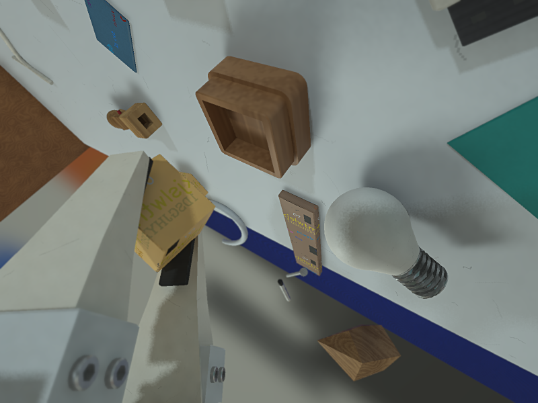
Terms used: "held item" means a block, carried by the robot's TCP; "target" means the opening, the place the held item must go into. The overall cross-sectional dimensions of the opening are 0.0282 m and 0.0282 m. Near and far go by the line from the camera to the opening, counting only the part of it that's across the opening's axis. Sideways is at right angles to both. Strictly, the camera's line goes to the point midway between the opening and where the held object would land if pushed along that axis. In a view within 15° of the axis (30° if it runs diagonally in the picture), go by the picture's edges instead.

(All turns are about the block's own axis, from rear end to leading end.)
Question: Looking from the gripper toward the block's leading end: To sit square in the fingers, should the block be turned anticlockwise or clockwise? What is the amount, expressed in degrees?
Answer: Anticlockwise, 30 degrees

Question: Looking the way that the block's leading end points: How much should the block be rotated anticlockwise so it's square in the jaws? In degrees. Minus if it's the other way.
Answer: 30

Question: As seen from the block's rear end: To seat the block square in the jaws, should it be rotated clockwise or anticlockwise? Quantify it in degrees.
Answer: Anticlockwise, 30 degrees
